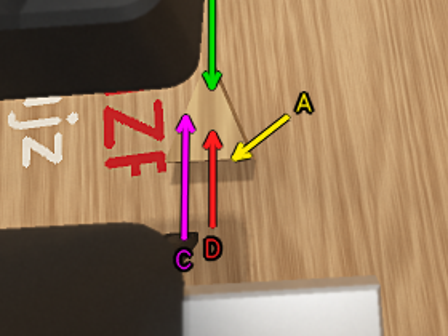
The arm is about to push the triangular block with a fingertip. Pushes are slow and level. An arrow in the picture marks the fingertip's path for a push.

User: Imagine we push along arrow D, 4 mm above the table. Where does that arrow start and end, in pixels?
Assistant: From (212, 225) to (212, 133)

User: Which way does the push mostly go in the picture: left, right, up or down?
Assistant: up

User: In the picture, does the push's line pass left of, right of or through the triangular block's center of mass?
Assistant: Through it

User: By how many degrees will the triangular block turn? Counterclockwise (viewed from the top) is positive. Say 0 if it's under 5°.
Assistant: 0
